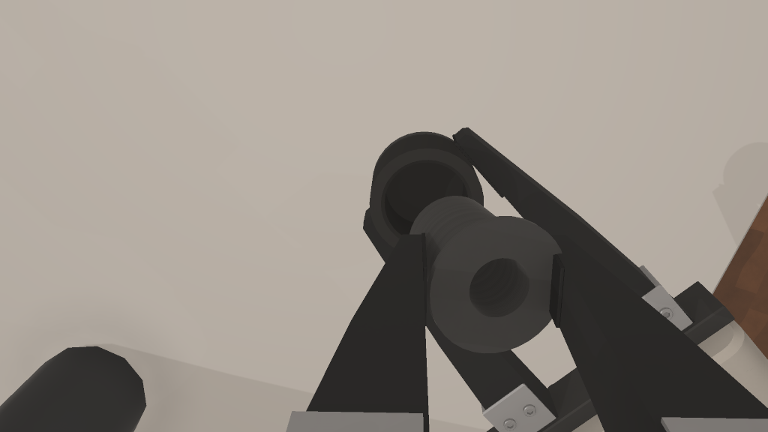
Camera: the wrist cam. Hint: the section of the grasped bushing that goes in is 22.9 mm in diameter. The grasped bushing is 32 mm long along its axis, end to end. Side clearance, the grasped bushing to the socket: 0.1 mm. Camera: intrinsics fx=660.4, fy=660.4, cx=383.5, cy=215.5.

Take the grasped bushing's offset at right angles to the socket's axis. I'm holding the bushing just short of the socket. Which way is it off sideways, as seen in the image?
Right.
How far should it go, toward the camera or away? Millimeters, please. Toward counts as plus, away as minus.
+6 mm
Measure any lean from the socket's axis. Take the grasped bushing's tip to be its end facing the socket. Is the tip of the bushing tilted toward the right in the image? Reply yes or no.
no
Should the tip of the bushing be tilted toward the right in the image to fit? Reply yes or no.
yes
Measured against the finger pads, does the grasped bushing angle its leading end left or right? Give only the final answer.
Left
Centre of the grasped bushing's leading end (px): [451, 238]
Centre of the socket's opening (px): [426, 204]
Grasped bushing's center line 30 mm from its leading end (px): [496, 284]
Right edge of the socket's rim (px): [468, 197]
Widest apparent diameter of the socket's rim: 84 px
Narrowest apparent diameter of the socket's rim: 80 px
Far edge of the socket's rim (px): [433, 243]
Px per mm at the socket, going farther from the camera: 3.5
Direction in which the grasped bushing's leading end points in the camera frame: [-0.22, -0.30, 0.93]
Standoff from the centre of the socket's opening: 14 mm
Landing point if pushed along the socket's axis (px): [447, 220]
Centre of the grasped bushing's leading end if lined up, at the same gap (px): [428, 221]
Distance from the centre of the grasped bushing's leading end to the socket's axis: 8 mm
